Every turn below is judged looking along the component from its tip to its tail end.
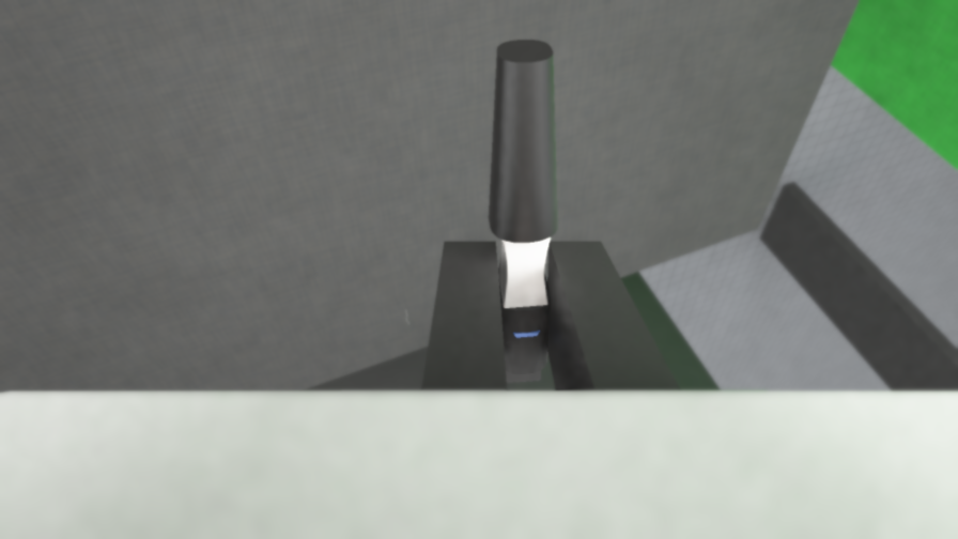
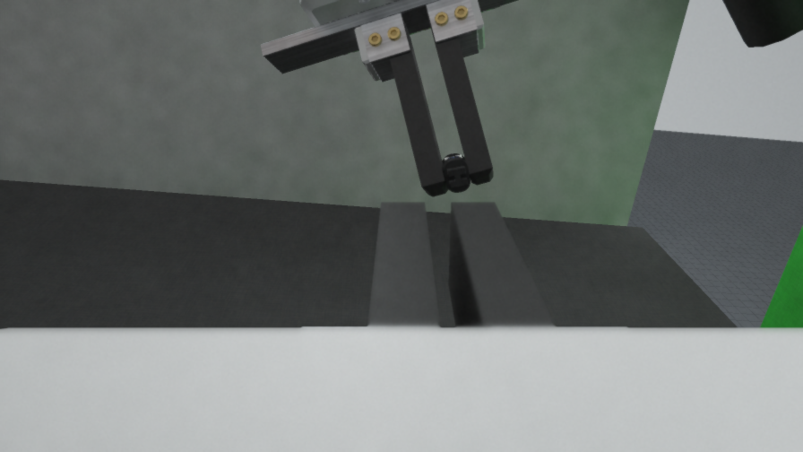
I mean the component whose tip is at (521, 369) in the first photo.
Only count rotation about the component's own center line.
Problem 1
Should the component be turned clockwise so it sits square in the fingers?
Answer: No
